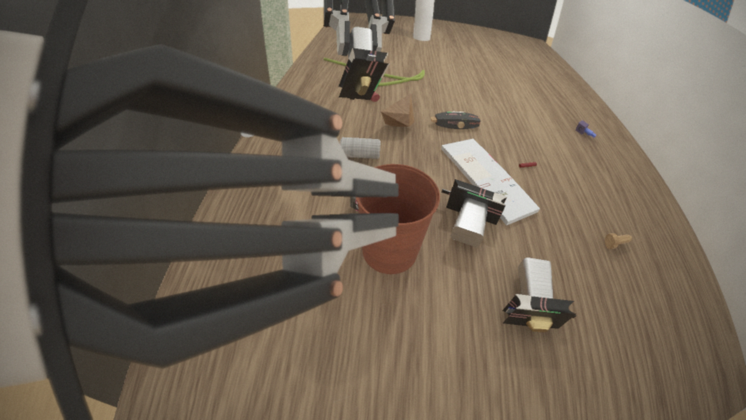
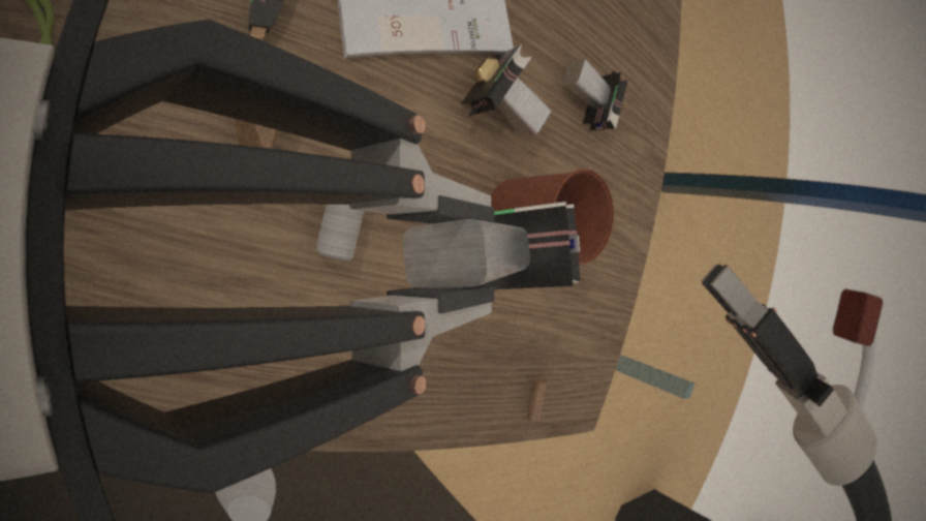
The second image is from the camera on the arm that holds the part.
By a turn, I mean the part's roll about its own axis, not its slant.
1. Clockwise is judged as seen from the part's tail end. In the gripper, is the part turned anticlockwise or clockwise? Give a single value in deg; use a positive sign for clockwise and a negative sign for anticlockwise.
-4
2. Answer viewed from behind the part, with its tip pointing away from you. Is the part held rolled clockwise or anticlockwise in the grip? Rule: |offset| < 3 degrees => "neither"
anticlockwise
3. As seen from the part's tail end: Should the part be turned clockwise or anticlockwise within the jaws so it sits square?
clockwise
